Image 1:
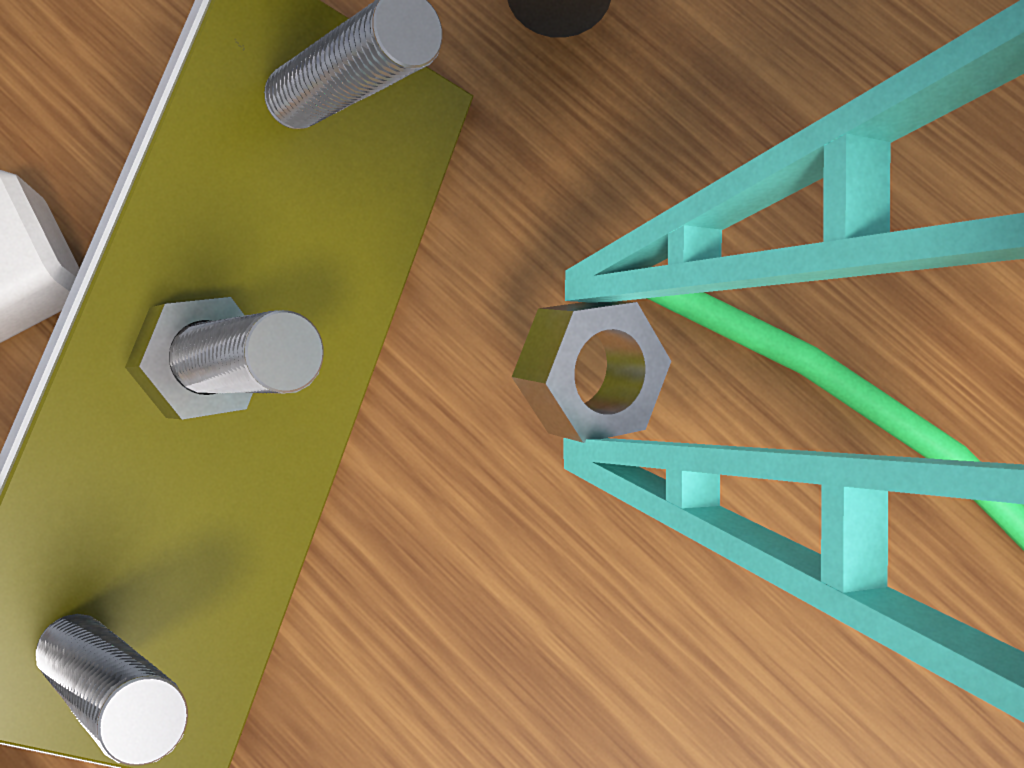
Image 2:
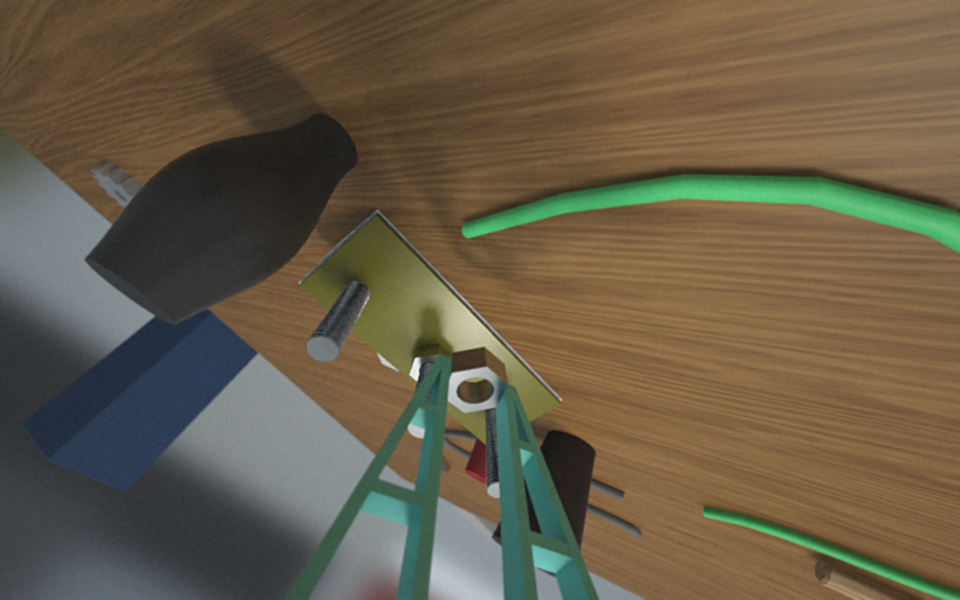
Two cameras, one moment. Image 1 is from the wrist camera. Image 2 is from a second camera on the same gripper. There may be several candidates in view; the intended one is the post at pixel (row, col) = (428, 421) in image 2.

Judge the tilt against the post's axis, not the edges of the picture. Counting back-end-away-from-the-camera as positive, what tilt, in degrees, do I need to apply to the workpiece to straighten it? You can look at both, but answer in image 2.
-5 degrees

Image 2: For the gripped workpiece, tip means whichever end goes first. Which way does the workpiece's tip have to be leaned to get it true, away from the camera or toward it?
Away

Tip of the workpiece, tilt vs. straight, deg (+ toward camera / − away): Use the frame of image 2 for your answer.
5°

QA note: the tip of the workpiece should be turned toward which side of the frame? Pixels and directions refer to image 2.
Right

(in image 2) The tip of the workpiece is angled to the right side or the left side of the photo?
It is angled to the left side.

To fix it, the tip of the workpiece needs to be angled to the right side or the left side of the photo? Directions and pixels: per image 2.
It needs to be angled to the right side.

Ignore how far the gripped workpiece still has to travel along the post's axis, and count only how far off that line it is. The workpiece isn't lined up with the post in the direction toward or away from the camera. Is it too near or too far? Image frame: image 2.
Too near

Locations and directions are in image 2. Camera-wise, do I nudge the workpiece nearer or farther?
farther

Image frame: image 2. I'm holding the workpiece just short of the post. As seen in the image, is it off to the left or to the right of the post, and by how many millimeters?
To the right, 17.2 mm

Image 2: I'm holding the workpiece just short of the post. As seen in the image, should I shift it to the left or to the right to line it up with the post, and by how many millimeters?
To the left, 17.2 mm

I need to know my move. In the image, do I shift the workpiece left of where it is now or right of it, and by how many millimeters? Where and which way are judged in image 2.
Left of it, 17.2 mm
